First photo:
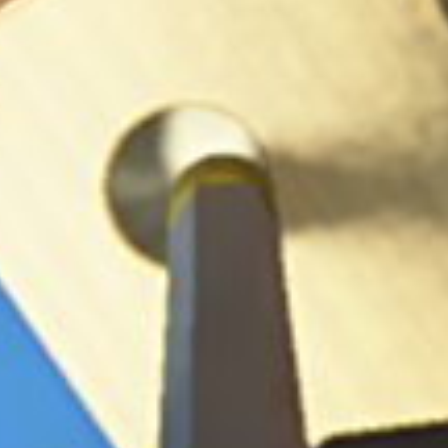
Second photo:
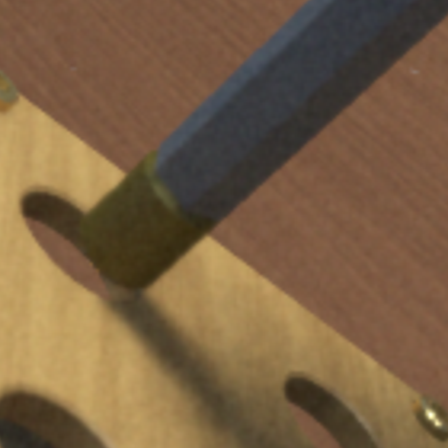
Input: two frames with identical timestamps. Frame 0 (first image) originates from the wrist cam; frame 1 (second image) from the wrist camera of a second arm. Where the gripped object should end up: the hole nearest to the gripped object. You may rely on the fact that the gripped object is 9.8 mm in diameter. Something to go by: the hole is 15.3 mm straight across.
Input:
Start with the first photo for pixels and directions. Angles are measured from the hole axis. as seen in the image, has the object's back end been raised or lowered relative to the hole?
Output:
it's been lowered.

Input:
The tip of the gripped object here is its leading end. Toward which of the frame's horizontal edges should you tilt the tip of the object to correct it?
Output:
Toward the bottom edge

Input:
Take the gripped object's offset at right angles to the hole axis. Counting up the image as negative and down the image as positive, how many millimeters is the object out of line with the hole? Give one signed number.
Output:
+0.9 mm

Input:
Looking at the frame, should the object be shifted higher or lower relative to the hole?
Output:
Higher

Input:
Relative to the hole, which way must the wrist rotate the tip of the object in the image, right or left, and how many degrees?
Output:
Right, 4 degrees

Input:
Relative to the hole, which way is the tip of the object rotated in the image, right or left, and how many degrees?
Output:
Left, 4 degrees

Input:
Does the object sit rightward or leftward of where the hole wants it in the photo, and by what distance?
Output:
Rightward, 3.4 mm

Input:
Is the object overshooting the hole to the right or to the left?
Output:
right
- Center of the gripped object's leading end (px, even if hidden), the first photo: (223, 201)
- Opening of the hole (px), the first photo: (187, 189)
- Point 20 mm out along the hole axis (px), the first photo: (170, 212)
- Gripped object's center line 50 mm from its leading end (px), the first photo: (229, 348)
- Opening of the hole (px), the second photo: (82, 243)
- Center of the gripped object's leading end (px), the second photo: (111, 256)
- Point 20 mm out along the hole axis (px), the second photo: (211, 108)
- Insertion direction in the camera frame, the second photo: [-0.66, 0.66, 0.37]
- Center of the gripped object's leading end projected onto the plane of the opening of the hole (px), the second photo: (99, 269)
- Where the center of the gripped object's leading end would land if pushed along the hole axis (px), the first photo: (224, 199)
